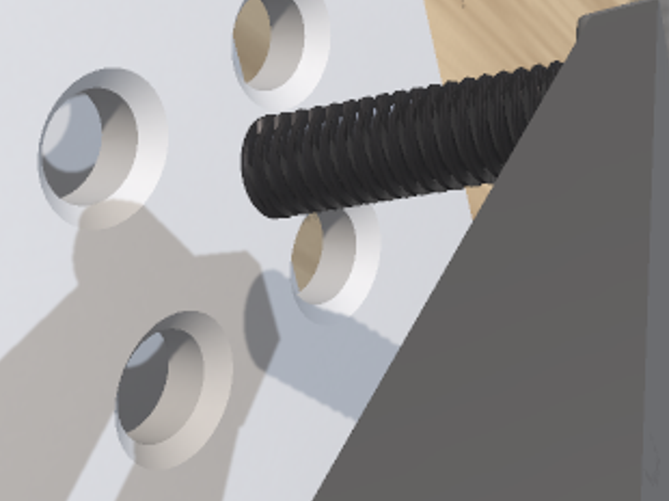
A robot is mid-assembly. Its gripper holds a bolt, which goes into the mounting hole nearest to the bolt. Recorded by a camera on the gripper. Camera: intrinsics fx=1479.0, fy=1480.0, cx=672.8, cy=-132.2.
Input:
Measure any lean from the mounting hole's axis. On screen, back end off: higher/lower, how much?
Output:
Higher, 14°

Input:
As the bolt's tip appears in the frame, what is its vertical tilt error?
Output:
Tip tilted down

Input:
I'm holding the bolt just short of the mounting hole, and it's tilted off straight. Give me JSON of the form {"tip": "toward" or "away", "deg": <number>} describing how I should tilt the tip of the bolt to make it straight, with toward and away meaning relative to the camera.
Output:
{"tip": "away", "deg": 9}

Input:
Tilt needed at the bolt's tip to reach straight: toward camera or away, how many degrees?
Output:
Away, 9°

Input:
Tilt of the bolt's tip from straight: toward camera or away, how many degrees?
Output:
Toward, 9°
